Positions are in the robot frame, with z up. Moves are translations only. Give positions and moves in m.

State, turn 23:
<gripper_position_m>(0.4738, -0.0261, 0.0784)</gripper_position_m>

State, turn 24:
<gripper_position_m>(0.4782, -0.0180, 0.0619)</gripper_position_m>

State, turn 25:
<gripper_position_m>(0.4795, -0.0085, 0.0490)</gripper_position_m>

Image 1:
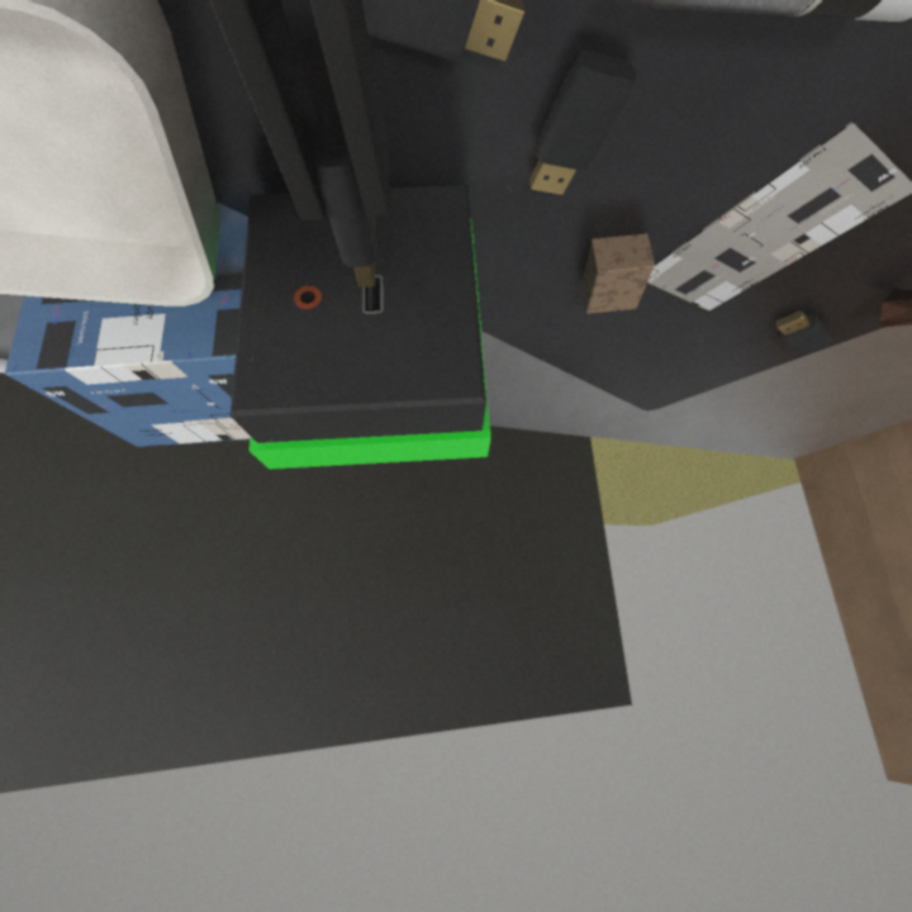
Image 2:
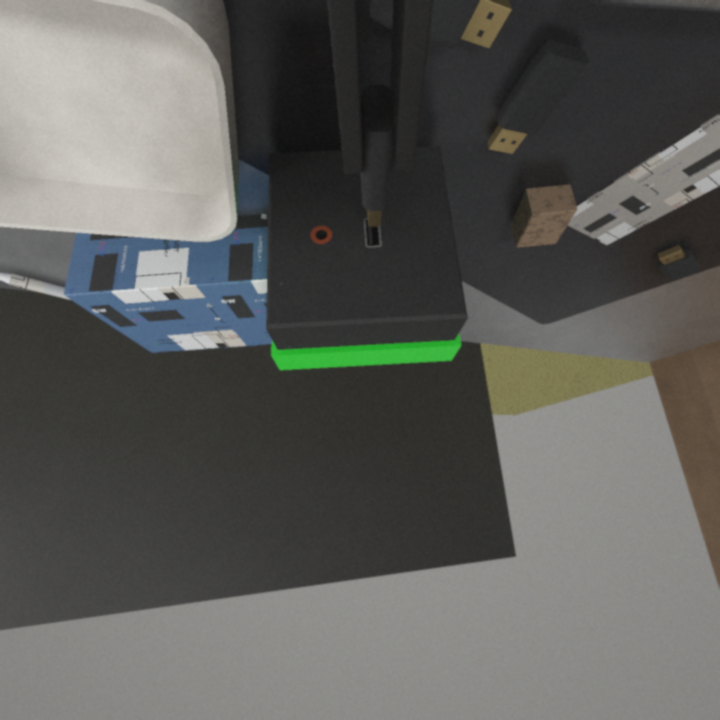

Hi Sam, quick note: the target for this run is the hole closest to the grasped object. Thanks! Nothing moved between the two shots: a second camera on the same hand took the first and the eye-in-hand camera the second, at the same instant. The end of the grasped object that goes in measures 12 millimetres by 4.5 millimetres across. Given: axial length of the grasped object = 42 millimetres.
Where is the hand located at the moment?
(0.4795, -0.0085, 0.0490)
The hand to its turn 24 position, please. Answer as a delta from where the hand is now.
(-0.0013, -0.0095, 0.0129)
